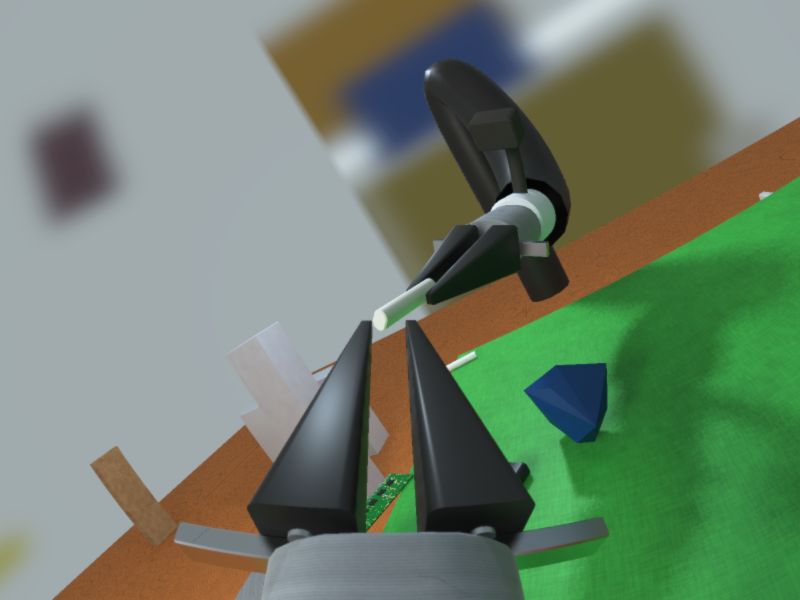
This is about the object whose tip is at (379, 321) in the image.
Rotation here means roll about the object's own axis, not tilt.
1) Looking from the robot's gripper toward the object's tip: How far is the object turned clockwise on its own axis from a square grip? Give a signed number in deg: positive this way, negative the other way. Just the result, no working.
-26
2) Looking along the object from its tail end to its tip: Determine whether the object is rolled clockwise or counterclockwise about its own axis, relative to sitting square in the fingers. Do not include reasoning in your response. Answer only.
Counterclockwise
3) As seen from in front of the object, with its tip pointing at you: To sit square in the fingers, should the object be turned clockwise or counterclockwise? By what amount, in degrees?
Counterclockwise, 26°
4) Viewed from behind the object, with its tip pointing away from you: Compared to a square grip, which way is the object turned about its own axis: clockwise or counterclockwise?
Counterclockwise
